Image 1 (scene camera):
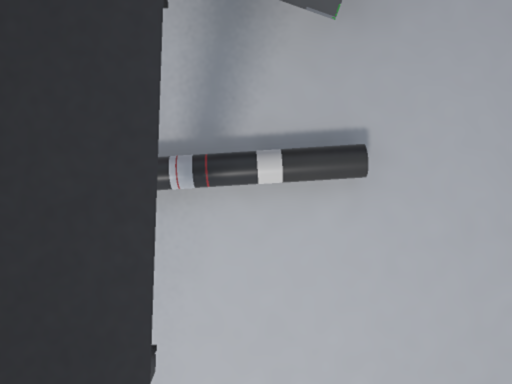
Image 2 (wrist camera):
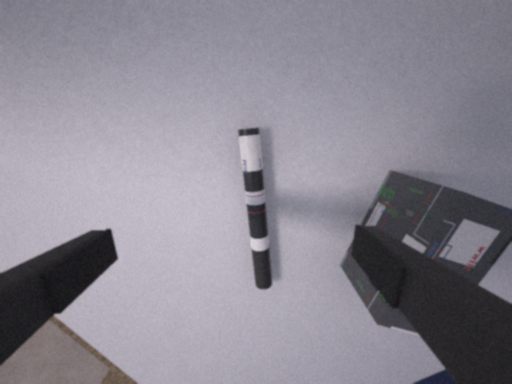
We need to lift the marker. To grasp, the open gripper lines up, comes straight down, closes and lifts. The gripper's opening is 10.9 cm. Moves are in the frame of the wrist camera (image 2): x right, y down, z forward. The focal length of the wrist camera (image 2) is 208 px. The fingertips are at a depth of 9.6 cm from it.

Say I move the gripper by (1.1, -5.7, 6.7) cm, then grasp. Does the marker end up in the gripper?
Yes

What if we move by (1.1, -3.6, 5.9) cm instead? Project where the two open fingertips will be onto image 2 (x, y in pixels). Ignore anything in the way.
(183, 174) and (329, 172)

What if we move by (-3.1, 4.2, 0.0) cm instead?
(48, 335) and (286, 331)

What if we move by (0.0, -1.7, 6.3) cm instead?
(171, 201) and (314, 199)

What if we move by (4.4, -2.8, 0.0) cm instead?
(210, 182) and (447, 179)
